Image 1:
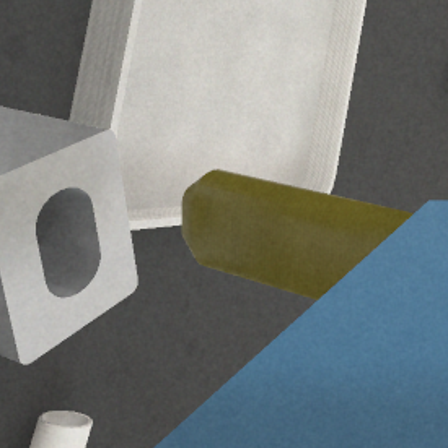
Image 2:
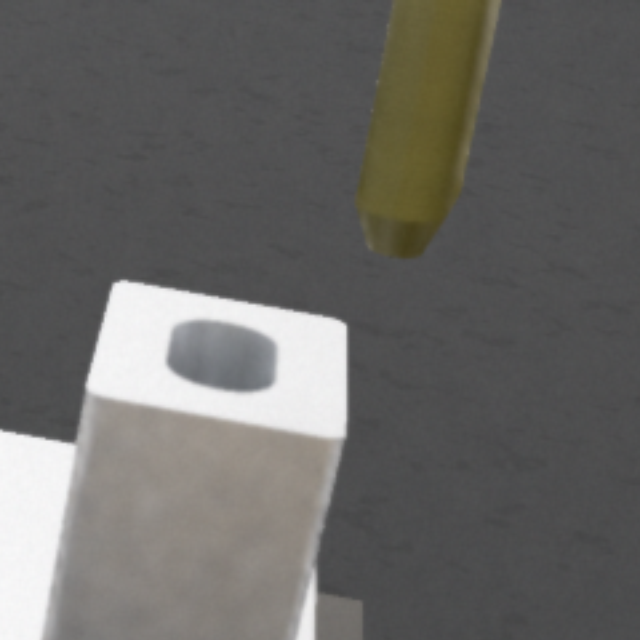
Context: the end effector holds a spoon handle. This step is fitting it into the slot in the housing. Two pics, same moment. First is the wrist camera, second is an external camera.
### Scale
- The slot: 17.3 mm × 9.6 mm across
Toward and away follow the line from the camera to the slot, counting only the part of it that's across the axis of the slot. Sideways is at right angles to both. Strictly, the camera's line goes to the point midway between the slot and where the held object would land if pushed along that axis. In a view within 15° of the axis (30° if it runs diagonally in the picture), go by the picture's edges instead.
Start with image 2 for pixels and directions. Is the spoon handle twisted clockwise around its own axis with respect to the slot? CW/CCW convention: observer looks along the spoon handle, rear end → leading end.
yes

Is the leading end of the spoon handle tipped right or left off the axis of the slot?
right

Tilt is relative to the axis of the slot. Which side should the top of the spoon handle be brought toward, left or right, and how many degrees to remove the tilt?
Right, 2°
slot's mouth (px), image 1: (69, 242)
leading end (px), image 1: (192, 212)
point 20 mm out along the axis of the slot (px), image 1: (173, 274)
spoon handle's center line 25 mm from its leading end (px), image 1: (325, 247)
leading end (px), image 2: (399, 242)
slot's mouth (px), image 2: (222, 354)
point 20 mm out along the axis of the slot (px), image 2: (269, 130)
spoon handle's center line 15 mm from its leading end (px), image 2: (434, 65)
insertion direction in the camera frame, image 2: [-0.12, 0.87, 0.47]
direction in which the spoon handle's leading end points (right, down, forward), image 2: [-0.09, 0.89, 0.45]
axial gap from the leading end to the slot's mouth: 12.1 mm
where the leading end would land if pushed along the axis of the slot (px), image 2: (367, 374)
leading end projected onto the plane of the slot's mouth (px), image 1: (134, 197)
